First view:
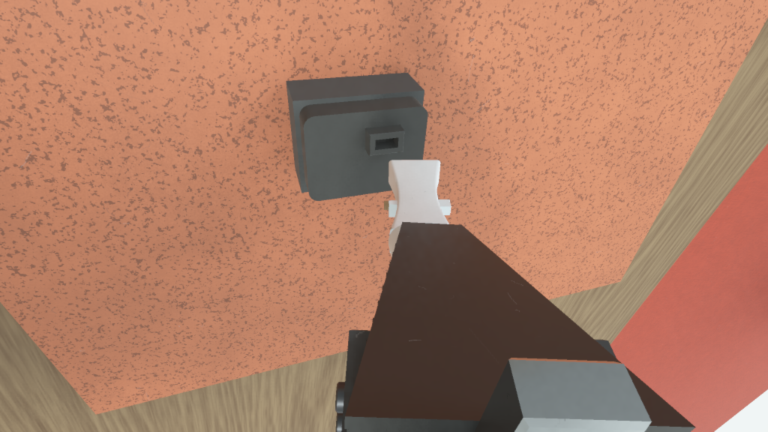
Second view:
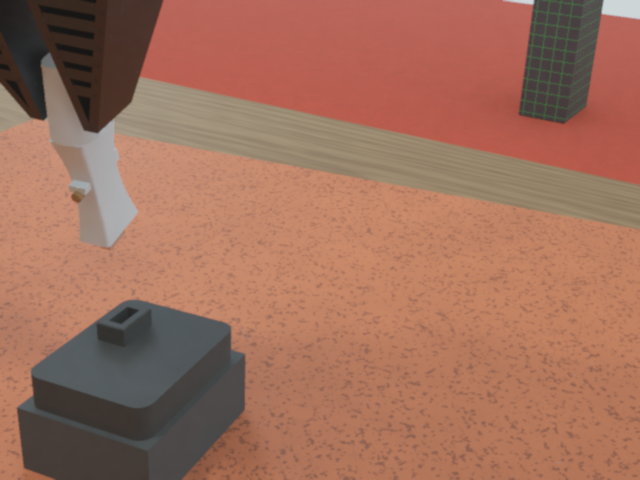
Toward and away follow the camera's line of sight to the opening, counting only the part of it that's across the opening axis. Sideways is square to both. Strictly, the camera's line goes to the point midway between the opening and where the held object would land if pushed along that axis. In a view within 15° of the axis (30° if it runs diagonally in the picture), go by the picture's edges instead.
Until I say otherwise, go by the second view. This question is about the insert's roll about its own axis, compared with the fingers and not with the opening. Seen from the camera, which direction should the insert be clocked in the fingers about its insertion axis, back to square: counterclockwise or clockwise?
clockwise

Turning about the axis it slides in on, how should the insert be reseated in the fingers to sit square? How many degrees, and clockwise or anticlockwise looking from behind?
4 degrees clockwise

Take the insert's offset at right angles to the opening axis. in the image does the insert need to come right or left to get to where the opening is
right

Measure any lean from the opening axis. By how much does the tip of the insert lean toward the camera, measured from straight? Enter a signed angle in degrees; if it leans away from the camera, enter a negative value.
-15°

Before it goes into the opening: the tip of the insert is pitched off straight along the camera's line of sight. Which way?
Away from the lens

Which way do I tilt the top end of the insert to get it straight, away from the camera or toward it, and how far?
Away from the camera, 15 degrees

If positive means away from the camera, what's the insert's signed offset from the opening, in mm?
+4.7 mm

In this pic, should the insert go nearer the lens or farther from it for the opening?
Nearer

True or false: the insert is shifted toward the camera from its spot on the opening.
False

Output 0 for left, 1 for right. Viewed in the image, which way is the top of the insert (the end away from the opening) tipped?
0

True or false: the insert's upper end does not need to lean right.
false
